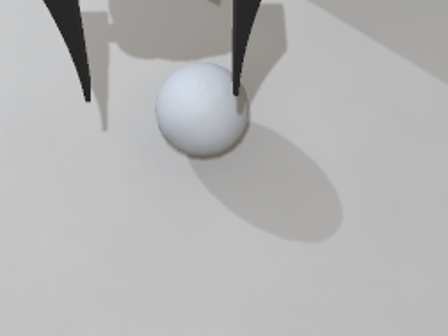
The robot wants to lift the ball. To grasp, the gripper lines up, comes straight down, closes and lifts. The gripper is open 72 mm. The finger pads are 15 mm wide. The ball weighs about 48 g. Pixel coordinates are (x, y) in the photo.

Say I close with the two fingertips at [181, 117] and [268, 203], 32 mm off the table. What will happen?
A finger hits the ball on the way in.
